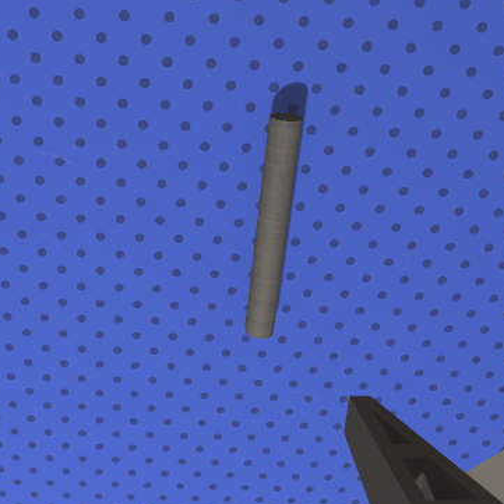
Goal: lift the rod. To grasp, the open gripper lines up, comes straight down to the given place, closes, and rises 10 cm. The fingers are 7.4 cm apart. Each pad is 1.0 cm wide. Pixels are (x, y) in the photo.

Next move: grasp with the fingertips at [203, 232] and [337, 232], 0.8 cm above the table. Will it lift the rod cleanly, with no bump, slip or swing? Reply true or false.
true
